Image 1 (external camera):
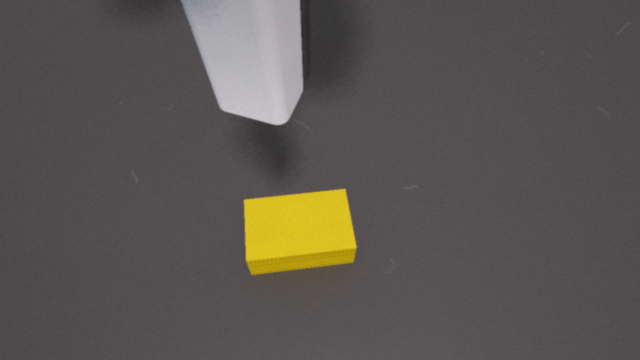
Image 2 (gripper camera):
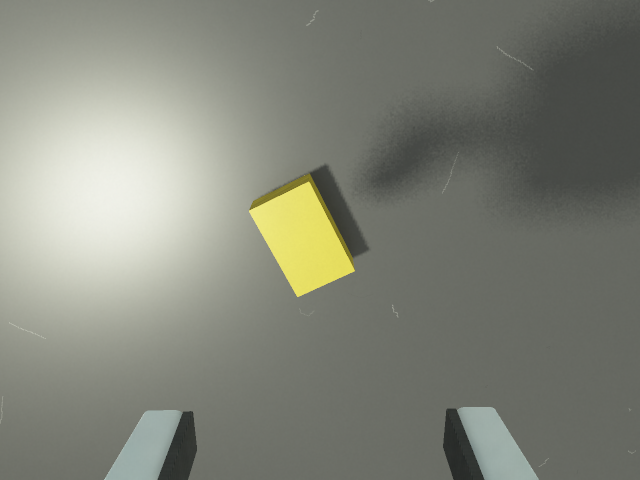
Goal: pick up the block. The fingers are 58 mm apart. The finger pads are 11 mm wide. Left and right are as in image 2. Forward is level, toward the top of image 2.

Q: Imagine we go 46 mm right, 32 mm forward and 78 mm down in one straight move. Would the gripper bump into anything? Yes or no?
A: No
